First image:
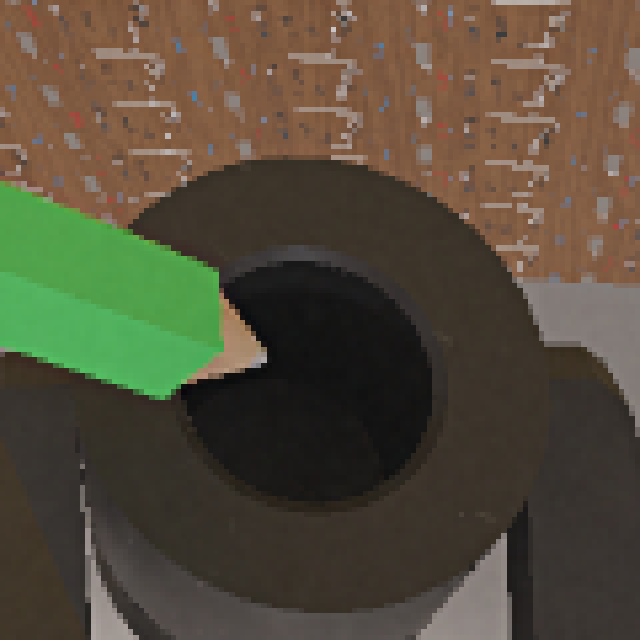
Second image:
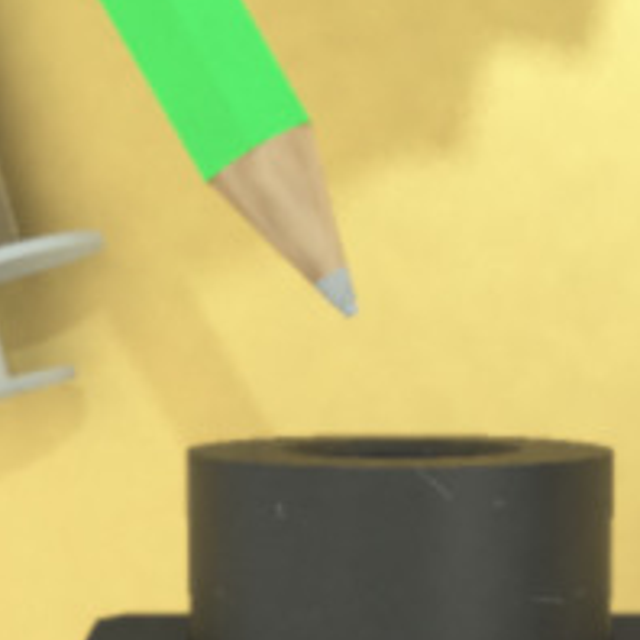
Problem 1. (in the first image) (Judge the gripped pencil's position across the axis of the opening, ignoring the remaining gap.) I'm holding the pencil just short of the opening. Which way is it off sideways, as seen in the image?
Left.
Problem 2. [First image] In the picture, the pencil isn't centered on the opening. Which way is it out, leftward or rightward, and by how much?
Leftward, 3 mm
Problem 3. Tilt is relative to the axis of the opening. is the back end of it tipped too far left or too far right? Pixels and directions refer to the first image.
left
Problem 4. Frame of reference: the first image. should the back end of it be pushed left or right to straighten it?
right
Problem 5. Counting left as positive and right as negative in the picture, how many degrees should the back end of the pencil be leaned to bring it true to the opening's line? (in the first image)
-30°
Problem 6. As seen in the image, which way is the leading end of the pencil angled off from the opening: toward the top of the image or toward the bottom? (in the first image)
bottom
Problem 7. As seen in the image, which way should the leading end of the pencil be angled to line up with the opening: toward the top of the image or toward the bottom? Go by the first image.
top
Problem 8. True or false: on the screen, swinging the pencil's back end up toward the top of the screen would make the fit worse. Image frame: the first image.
True
